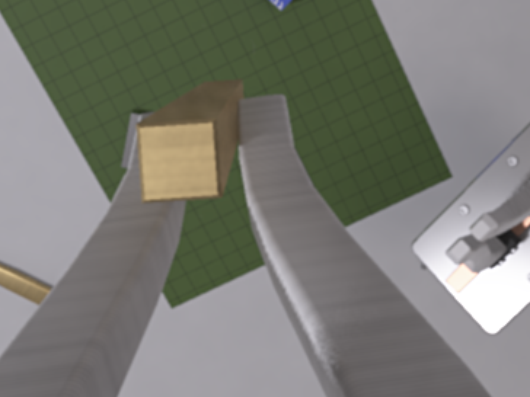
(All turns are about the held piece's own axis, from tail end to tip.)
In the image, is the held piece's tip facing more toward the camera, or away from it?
Away

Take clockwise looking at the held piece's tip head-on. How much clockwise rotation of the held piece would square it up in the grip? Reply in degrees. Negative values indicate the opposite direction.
4

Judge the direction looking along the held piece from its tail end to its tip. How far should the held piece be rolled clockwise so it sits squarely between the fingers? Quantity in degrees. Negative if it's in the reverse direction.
-4
